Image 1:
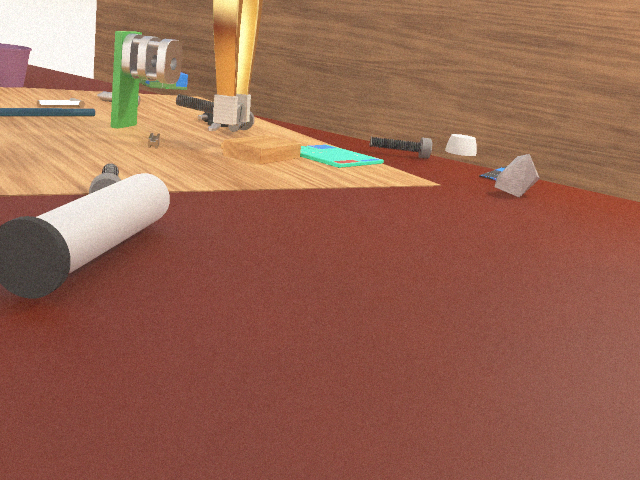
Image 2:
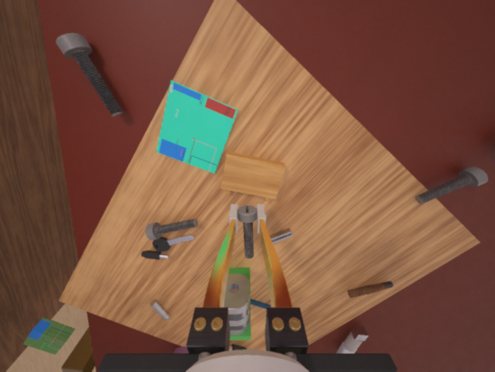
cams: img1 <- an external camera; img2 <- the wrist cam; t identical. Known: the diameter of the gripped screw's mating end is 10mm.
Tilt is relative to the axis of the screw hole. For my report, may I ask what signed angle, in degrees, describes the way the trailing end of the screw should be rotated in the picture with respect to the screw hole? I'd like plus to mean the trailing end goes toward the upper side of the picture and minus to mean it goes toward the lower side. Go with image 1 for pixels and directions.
+3°
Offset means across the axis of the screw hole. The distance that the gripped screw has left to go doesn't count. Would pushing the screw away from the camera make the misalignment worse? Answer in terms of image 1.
No
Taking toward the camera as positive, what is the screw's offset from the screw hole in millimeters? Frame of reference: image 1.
12 mm
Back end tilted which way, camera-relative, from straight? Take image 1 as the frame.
Away from the camera.
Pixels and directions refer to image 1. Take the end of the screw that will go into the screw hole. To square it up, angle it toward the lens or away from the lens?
Away from the lens
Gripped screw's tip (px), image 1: [178, 99]
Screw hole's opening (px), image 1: [173, 63]
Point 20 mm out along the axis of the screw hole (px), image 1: [194, 67]
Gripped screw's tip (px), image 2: [249, 255]
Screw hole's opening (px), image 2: [233, 288]
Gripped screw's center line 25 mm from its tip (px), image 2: [248, 236]
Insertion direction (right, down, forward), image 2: [0.02, 0.90, 0.43]
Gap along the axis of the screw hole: 15 mm
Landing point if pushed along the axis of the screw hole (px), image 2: [249, 265]
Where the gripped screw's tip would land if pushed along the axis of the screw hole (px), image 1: [162, 96]
